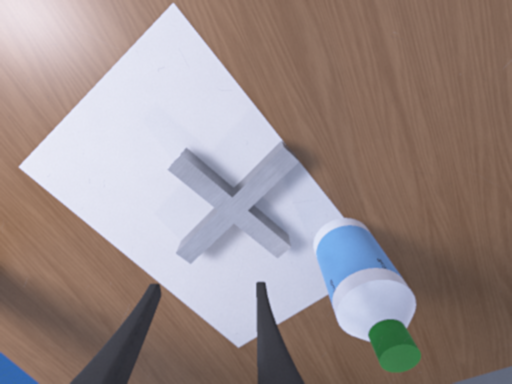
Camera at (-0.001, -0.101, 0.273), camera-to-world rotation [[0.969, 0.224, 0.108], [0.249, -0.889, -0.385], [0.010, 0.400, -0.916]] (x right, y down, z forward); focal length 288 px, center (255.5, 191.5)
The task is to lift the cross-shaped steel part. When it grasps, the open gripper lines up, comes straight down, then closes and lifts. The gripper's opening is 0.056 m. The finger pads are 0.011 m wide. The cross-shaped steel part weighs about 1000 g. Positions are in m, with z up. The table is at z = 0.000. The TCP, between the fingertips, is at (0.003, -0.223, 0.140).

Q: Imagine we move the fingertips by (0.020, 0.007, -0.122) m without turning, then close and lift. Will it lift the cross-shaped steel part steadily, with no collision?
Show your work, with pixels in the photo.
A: Open fingertips: (219, 198) and (276, 197)
Their height above the table: 0.019 m
Way in: a finger hits the cross-shaped steel part at (218, 204).
Answer: No

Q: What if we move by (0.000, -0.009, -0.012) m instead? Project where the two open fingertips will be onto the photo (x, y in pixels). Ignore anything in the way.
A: (164, 287) and (252, 286)

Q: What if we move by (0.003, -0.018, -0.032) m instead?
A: (174, 277) and (252, 276)

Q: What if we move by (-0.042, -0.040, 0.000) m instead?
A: (86, 325) and (175, 323)

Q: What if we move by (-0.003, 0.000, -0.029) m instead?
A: (168, 258) and (251, 256)
